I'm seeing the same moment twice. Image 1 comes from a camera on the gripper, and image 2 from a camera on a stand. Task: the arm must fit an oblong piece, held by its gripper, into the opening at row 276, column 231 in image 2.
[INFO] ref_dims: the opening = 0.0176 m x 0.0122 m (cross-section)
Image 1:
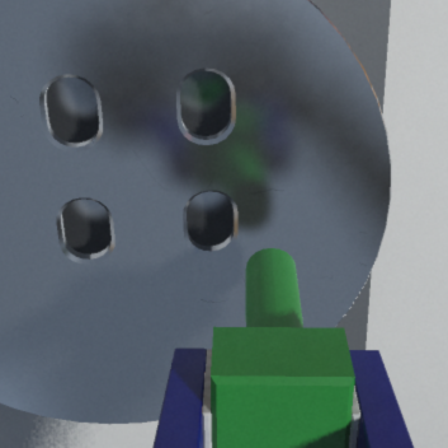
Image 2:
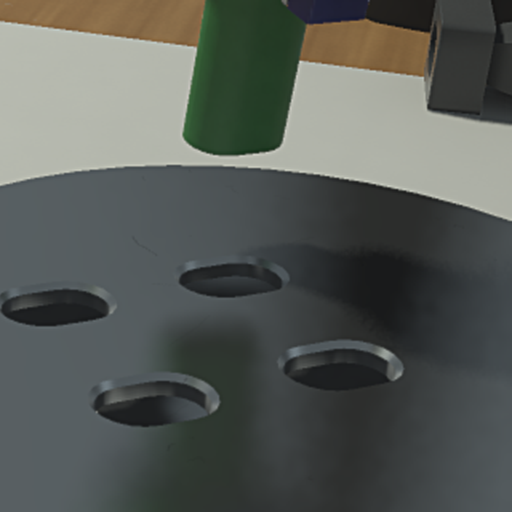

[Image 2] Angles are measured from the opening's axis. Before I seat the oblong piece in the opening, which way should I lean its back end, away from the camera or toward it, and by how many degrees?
Away from the camera, by 5.1 degrees.
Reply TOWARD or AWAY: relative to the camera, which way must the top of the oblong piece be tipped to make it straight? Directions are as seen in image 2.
AWAY
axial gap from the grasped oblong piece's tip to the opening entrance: 18.4 mm
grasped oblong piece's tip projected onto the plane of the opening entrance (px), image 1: [260, 238]
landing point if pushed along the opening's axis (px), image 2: [219, 239]
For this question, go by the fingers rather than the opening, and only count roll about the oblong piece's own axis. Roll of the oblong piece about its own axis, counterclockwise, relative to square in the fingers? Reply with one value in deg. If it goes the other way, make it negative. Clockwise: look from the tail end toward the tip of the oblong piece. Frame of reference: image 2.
0.0
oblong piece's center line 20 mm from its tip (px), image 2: [253, 24]
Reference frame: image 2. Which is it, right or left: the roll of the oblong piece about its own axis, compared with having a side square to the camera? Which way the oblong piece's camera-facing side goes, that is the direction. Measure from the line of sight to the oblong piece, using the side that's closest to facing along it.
right
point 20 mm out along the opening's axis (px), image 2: [246, 161]
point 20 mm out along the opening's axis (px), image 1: [216, 267]
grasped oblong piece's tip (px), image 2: [232, 137]
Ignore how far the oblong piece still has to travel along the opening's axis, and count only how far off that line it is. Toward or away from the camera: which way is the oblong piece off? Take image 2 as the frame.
Away from the camera
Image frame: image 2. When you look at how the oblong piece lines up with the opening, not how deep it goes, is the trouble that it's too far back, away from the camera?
Yes
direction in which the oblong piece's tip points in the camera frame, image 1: [0.02, -0.39, 0.92]
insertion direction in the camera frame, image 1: [-0.09, -0.39, 0.92]
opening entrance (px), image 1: [210, 223]
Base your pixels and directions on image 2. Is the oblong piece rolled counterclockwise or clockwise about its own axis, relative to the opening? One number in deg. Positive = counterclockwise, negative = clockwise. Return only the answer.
-1.1
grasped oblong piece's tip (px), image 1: [270, 279]
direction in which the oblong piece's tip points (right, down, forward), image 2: [-0.10, 0.82, 0.56]
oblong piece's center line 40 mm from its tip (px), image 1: [279, 407]
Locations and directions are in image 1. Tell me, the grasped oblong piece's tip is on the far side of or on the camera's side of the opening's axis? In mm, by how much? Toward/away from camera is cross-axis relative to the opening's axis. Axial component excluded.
far side, 7.1 mm
